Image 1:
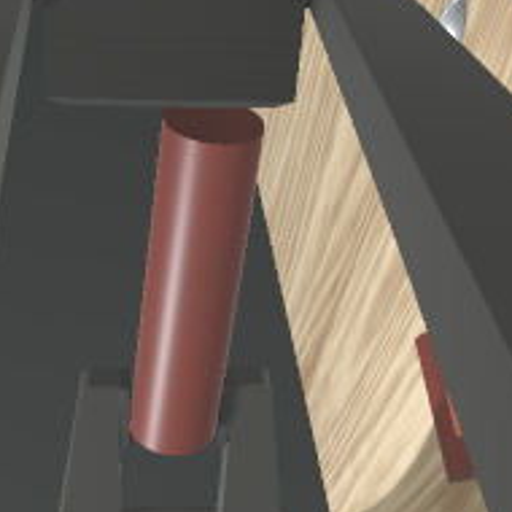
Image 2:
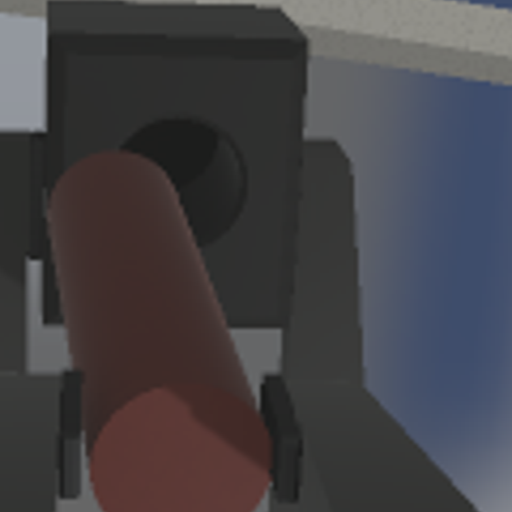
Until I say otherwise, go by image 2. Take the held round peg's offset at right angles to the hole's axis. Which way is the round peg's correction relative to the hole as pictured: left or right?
Right

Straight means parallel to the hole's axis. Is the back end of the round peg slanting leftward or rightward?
It slants rightward.

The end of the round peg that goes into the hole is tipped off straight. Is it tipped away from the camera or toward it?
toward

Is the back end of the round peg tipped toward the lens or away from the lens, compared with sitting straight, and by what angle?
Away from the lens, 4°
